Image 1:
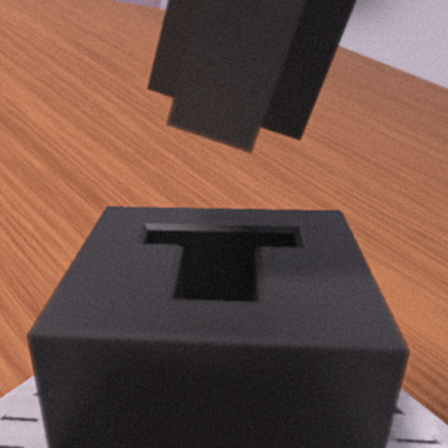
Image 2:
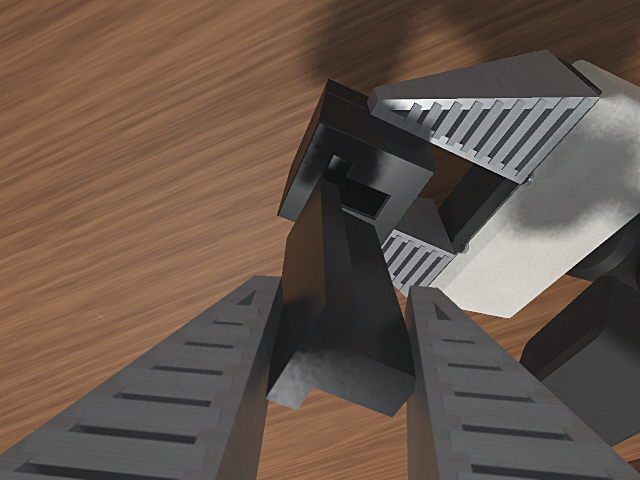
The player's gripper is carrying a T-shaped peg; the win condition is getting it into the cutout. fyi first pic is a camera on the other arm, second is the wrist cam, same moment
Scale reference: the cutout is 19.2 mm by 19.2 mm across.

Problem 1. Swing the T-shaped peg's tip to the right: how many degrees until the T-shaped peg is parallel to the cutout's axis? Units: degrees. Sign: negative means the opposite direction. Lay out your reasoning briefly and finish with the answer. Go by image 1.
Tip at [219, 121]
10 mm back along its center line: [251, 21]
If it were straight, that would be at [221, 17]
The difference has a component of 29.3 px to the right
At about 10.12 px/mm, that's 29.3 / 10.12 = 2.9 mm
Its rear end leans asin(2.9 / 10) = 17° that way, so its tip points to the left
Answer: 17

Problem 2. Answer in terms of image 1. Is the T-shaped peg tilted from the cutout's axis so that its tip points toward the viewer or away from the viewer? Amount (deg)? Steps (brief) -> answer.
If it were straight, the T-shaped peg would be seen about 79° from end-on
It's seen about 79° from end-on
Its rear end leans 79 - 79 = 0°
Answer: 0°

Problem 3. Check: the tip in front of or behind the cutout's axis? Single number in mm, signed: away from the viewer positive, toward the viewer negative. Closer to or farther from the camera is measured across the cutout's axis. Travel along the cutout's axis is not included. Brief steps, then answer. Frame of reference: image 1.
Image 1: tip at [219, 121], cutout at [217, 257]
Image 2: tip at [335, 223], cutout at [351, 195]
Let g be the gap along the axis, d the offset away from image 1's camera, and s the offset to the right in image 1
s ≈ -0.2 mm
In image 1 it looks 14.7 mm out along the axis: 0.91 g + 0.42 d = 14.7
In image 2 it looks -3.6 mm across the axis (right is positive): -0.94 d + 0.35 s = -3.6
Solving: g = 14.4 mm, d = 3.8 mm
Answer: 3.8

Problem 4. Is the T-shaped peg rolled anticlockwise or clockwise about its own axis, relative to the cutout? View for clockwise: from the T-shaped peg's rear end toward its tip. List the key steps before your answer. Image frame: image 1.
Across its tip, its midline runs from [138, 93] to [301, 149]
Matched to the cutout, that would run from [136, 95] to [300, 147]
So it's rolled about 5° clockwise
Answer: clockwise
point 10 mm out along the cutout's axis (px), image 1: [220, 172]
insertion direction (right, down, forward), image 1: [0.02, 0.86, 0.50]
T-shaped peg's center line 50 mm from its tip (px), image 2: [350, 356]
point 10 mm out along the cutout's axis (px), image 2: [349, 217]
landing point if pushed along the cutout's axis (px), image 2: [338, 191]
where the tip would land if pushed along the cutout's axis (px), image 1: [216, 244]

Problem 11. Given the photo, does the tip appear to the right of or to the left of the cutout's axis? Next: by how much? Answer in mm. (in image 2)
left, 3.6 mm

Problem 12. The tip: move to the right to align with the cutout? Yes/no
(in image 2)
yes
